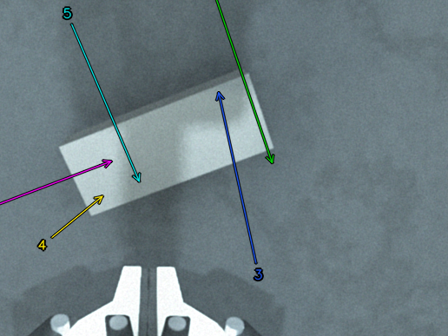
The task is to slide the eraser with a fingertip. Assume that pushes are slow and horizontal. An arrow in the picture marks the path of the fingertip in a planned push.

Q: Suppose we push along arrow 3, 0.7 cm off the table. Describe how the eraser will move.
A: It slides, and turns counterclockwise by about 45° (seen from above).
